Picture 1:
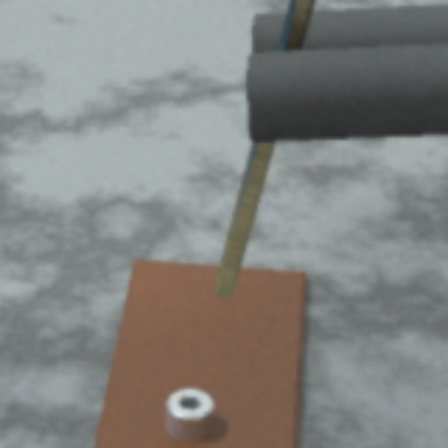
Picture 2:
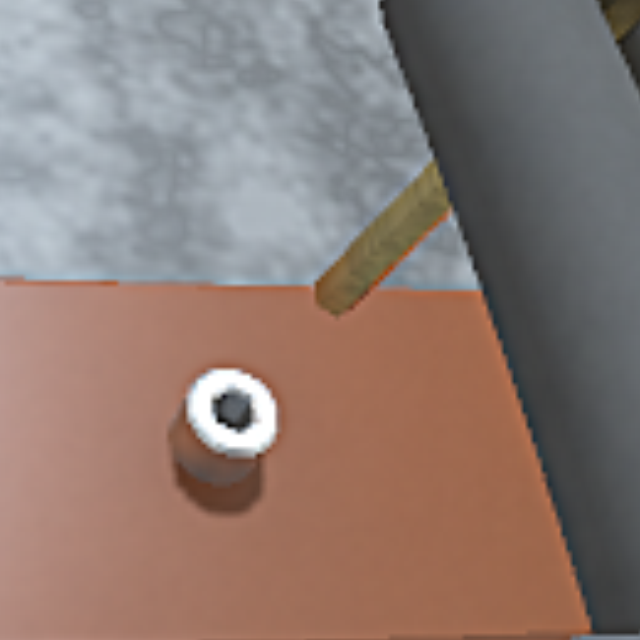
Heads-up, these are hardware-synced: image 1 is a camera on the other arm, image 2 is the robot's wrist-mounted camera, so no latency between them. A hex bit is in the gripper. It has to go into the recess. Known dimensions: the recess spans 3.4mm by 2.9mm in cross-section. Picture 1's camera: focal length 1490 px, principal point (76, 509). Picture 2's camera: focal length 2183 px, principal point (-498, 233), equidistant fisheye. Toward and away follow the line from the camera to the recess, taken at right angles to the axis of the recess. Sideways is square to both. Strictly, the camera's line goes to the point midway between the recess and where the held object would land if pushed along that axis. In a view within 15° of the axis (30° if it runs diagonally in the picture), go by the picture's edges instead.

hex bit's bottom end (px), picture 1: (222, 294)
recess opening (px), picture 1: (190, 402)
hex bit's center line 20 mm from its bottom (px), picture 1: (256, 168)
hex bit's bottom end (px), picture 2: (333, 295)
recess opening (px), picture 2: (235, 409)
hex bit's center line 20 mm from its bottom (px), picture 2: (477, 151)
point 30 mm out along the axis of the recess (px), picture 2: (397, 159)
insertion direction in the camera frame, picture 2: [-0.05, 0.55, 0.83]
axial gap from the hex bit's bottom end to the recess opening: 20.7 mm
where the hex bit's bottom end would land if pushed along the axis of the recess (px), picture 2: (224, 456)
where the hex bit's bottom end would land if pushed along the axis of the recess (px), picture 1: (214, 410)
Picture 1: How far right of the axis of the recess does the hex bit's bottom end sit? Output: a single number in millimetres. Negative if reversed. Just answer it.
3.6
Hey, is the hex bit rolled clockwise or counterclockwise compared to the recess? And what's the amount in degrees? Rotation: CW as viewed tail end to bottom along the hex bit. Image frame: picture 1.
Unclear from this view: probably between 25.0° clockwise and 5.0° counterclockwise. I'd look again from closer, or from another side.
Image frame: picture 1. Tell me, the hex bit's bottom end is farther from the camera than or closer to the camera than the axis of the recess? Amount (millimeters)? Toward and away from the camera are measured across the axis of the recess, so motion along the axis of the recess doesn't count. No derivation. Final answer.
1.7 mm closer
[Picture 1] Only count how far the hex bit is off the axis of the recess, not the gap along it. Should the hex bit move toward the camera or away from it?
away
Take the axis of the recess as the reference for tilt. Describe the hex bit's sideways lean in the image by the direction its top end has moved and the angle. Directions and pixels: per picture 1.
Right, 9.6°
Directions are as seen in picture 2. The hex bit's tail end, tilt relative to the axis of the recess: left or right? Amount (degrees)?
6.6° right
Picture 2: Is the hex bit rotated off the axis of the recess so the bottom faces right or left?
left
